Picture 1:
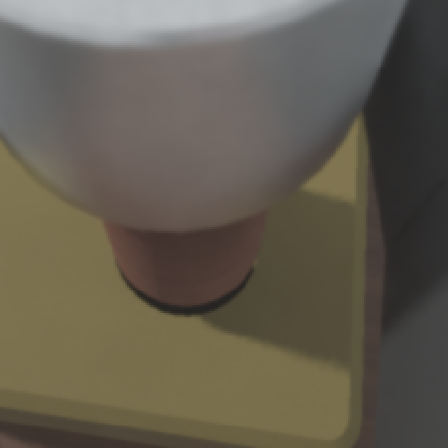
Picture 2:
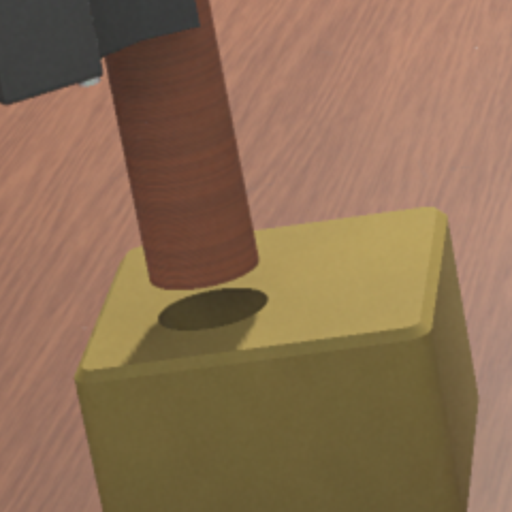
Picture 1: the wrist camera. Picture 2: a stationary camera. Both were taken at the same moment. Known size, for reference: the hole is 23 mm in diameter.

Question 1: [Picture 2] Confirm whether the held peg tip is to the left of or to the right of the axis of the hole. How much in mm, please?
0.1 mm left
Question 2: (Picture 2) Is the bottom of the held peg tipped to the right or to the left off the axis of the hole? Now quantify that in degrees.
0°
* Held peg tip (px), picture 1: (186, 220)
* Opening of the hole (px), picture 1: (186, 233)
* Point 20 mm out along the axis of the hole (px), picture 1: (185, 198)
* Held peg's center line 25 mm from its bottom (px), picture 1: (183, 169)
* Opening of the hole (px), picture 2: (212, 308)
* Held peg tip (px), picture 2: (204, 269)
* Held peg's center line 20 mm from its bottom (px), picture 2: (186, 177)
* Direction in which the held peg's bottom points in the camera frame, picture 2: [0.17, 0.94, 0.31]
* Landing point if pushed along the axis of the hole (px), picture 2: (212, 308)
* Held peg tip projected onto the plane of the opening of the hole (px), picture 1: (186, 234)
